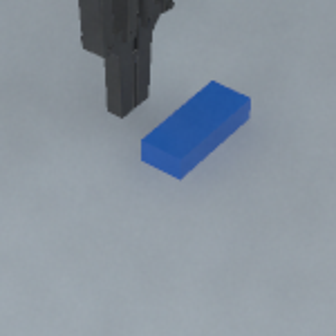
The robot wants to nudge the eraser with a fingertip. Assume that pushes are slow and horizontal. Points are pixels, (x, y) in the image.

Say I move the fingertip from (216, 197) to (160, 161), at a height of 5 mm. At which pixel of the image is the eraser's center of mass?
(196, 129)

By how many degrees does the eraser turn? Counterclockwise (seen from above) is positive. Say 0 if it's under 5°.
-24
